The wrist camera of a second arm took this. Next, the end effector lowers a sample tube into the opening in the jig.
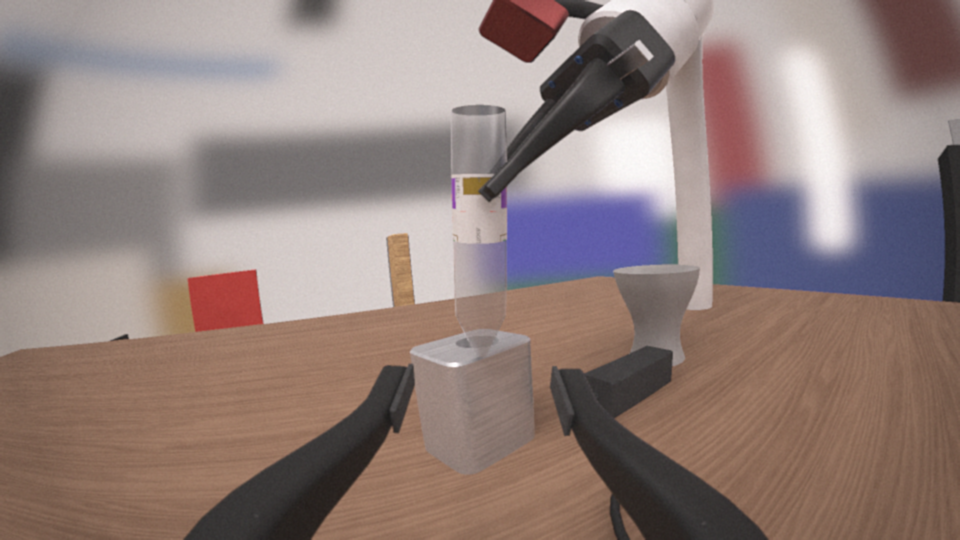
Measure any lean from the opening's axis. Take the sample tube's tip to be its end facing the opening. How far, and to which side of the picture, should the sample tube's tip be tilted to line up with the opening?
4° to the right
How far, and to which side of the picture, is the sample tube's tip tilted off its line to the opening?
4° to the left
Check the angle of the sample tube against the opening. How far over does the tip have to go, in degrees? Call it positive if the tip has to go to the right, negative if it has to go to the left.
+4°
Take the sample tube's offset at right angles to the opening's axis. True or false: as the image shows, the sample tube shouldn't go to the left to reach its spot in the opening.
False
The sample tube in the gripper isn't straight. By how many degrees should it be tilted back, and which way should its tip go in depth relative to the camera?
10°, tip toward the camera
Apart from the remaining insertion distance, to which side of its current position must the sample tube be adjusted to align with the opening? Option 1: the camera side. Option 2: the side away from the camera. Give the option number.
2
